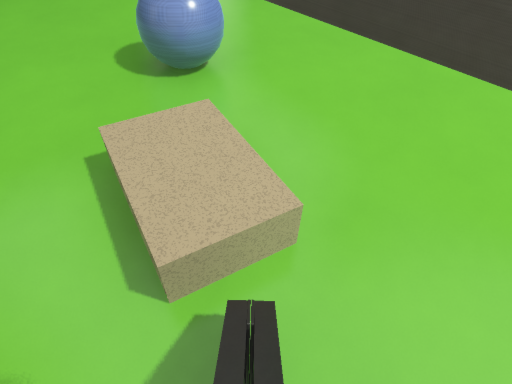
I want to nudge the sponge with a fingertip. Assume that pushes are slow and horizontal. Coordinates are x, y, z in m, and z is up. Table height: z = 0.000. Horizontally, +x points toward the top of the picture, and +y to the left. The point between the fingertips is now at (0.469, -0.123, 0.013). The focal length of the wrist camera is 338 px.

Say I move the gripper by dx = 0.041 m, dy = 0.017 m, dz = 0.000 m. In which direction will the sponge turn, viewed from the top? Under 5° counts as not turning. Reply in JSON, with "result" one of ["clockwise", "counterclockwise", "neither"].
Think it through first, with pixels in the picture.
The push goes from (250, 327) to (213, 236).
In the picture, it goes mostly up.
The center of mass is at (192, 182).
The push's line passes through the center of mass.
Pushing up, through the center of mass, slides it with almost no turn.
Answer: {"result": "neither"}

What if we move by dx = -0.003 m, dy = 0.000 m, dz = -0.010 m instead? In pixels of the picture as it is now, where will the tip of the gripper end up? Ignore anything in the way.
(249, 346)

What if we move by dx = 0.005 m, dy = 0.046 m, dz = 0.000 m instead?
(128, 312)

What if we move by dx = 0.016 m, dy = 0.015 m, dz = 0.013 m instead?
(209, 269)
